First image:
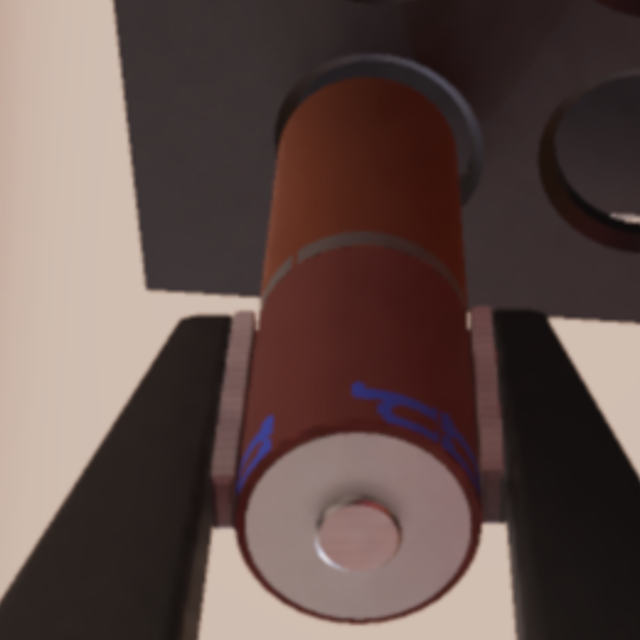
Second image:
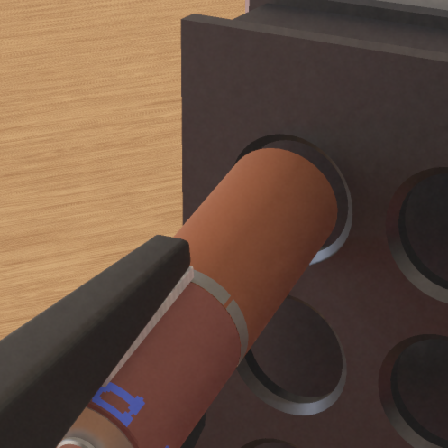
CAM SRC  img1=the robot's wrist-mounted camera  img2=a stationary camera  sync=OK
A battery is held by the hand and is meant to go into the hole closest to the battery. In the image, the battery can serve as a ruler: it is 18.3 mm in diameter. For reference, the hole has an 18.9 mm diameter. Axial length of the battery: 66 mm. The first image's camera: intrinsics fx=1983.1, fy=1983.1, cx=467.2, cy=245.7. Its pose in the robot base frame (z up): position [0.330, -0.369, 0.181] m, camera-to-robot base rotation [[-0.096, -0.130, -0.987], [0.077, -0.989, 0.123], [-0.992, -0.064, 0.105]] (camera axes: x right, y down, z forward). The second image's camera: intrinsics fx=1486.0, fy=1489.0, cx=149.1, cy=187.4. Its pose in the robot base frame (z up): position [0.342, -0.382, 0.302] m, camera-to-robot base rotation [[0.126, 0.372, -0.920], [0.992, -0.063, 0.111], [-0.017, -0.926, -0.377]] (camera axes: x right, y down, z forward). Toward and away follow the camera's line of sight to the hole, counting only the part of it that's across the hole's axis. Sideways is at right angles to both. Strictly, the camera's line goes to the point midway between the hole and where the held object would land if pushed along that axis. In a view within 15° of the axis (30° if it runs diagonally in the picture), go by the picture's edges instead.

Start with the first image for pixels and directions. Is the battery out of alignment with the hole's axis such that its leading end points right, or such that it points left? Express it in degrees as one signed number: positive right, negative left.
-7

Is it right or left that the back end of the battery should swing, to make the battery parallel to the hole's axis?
Left

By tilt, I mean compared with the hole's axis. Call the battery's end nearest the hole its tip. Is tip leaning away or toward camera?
away

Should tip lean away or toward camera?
toward

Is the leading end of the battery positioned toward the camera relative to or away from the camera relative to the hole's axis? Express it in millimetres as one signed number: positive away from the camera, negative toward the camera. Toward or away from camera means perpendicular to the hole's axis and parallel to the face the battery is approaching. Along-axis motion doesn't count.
0.5

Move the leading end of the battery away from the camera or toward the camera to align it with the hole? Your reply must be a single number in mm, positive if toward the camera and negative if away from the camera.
0.5
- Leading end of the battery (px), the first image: (368, 158)
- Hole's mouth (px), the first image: (378, 148)
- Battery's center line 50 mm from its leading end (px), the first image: (361, 419)
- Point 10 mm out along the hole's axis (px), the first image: (362, 199)
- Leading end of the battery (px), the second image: (283, 198)
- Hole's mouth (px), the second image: (289, 200)
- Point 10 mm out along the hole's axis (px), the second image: (258, 222)
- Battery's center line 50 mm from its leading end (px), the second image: (137, 385)
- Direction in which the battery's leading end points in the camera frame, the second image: [0.45, -0.48, 0.75]
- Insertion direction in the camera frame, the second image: [0.55, -0.32, 0.77]
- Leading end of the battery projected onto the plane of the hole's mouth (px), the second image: (288, 195)
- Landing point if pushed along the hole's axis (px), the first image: (370, 149)
